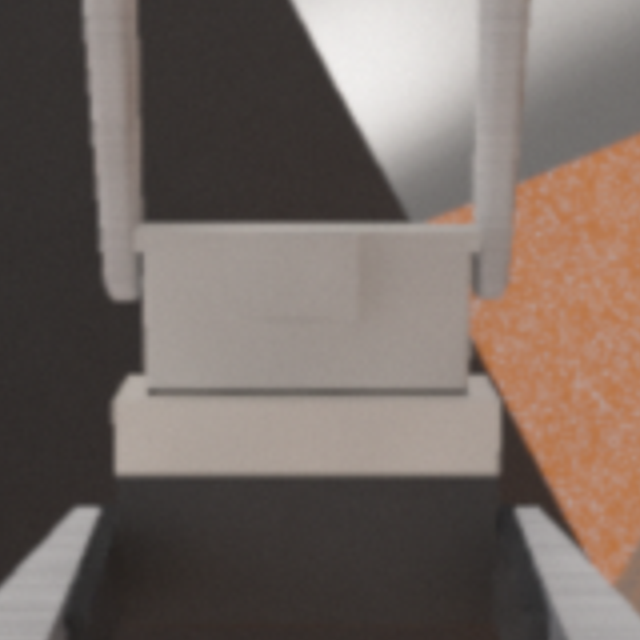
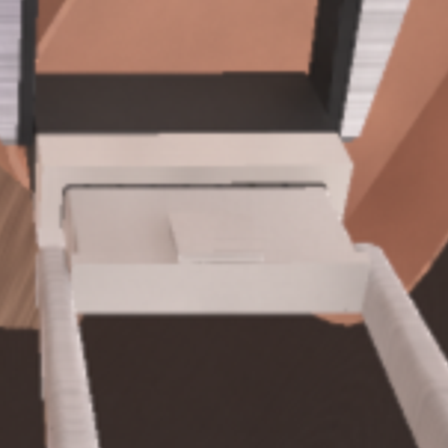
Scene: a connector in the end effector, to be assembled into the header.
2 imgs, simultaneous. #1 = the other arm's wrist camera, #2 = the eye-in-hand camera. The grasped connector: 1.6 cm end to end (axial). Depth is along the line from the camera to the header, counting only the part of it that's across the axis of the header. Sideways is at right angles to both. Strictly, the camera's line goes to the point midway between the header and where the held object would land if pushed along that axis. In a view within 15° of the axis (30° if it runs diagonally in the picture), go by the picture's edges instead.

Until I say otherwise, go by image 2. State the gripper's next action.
It's lined up and straight, so push it straight in.
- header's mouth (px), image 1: [307, 387]
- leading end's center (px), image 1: [307, 382]
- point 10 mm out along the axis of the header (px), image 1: [307, 291]
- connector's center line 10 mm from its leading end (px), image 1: [307, 286]
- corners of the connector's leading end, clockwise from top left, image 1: [153, 376], [461, 376], [468, 390], [145, 390]
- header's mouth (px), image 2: [192, 206]
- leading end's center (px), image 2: [193, 209]
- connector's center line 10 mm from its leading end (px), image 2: [208, 257]
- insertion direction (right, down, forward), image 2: [0.01, -0.53, 0.85]
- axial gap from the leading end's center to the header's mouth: 0.5 mm
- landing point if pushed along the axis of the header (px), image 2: [192, 206]
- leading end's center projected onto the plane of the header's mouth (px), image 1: [307, 387]
